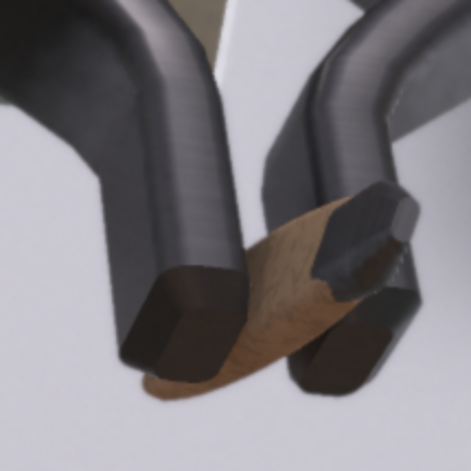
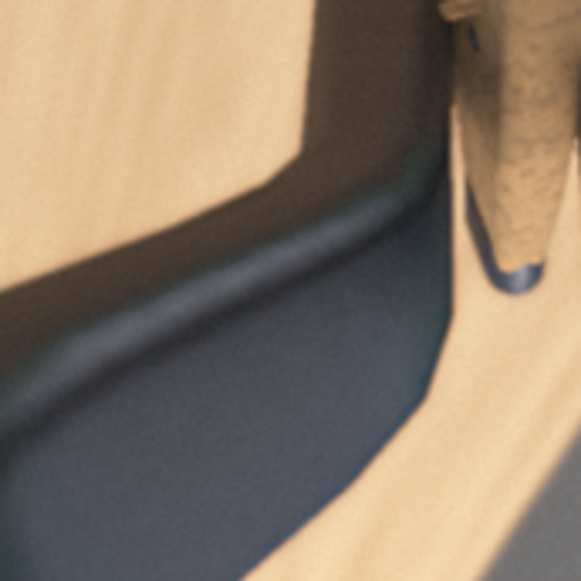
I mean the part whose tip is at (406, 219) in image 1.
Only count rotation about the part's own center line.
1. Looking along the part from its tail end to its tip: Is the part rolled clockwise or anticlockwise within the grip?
anticlockwise
